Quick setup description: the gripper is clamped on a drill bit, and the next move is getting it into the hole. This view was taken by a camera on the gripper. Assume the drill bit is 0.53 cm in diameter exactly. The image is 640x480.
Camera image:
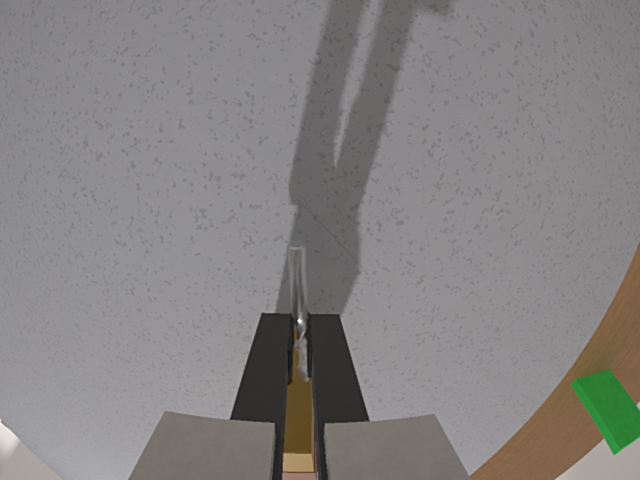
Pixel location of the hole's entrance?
[285, 379]
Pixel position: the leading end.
[303, 377]
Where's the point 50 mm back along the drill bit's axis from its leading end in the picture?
[297, 267]
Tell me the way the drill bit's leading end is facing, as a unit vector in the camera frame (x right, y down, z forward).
[0.01, 0.91, 0.41]
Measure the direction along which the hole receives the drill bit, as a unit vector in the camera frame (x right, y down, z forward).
[0.03, 0.91, 0.42]
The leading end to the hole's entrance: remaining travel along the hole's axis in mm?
6 mm
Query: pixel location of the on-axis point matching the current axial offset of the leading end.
[284, 370]
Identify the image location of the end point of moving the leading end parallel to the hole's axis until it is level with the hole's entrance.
[304, 386]
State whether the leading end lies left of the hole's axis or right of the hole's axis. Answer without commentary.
right
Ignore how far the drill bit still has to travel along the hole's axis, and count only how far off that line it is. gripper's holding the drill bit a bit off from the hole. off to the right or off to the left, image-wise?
to the right
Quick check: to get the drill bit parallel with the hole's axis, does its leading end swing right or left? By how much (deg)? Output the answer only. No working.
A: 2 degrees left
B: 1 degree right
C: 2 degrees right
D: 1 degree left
C
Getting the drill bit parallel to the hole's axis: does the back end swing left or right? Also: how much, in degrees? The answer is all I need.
left, 2 degrees
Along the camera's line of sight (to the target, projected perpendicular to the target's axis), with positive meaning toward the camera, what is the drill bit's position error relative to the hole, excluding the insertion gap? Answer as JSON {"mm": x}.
{"mm": 5}
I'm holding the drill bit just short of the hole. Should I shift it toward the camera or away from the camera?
I should shift it away from the camera.
